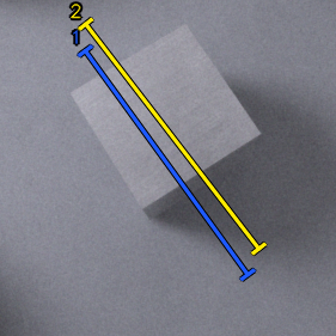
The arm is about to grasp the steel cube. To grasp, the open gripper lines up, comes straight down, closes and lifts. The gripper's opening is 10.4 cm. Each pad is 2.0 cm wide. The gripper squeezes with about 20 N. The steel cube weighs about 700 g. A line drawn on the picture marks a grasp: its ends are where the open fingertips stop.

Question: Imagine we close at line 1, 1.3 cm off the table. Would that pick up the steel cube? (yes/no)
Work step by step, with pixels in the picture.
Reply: Open fingertips: (85, 50) and (247, 274)
Way in: clear.
The fingers overlap it by 3.2 cm from their tips.
Width at the pads: 4.4 cm
Once gripped, the pads press on it head-on.
Weight: about 700 g
Center of mass: (166, 128), 0.6 cm horizontally from the middle of where it's gripped
The pads can hold that.
Answer: yes
